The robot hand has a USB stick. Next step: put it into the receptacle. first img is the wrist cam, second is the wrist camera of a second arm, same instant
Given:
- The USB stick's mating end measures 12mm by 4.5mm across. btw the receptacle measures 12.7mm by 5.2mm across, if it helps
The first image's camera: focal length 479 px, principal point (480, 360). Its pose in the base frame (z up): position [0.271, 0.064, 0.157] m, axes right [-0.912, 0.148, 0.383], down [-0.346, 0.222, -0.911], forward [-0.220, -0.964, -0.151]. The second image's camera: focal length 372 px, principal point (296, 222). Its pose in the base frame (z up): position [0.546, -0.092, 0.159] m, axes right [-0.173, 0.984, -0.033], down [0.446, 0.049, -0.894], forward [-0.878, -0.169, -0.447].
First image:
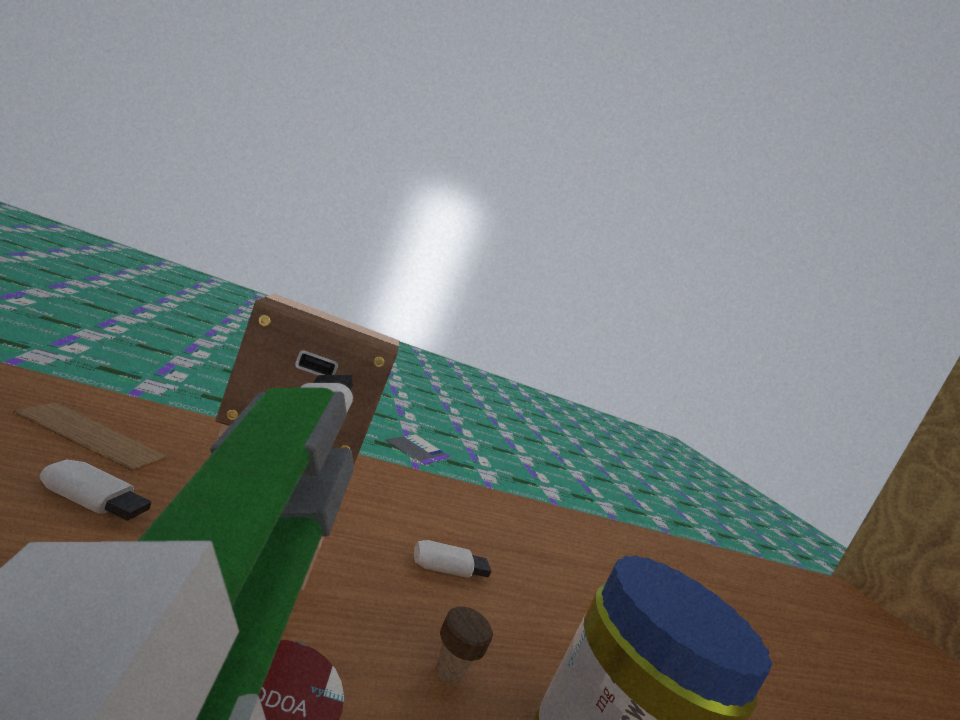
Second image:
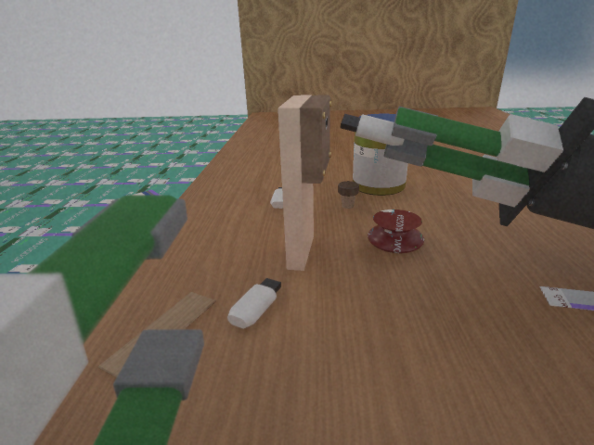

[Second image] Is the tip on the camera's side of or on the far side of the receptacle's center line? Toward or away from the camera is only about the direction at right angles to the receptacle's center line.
Far side
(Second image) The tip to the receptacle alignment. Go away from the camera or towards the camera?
Towards
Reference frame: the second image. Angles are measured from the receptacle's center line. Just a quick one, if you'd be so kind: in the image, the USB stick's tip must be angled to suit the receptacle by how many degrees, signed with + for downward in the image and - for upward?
+14°
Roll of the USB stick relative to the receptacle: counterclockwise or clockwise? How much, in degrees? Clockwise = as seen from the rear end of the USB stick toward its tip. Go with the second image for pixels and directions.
Counterclockwise, 24 degrees
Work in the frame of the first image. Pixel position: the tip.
(335, 380)
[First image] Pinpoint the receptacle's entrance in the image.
(316, 364)
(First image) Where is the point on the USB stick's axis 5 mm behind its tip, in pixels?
(331, 386)
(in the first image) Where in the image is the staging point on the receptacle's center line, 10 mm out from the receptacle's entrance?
(311, 371)
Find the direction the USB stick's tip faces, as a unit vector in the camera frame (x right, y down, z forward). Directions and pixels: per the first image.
[0.01, -0.40, 0.92]
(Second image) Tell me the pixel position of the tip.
(342, 120)
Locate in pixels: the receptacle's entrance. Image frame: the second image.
(326, 123)
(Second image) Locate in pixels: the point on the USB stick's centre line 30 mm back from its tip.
(383, 131)
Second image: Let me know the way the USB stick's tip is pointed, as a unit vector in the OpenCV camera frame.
[-0.95, -0.28, 0.12]
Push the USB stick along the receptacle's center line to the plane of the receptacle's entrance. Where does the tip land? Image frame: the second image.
(327, 120)
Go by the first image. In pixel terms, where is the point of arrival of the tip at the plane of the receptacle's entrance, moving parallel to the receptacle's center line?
(339, 373)
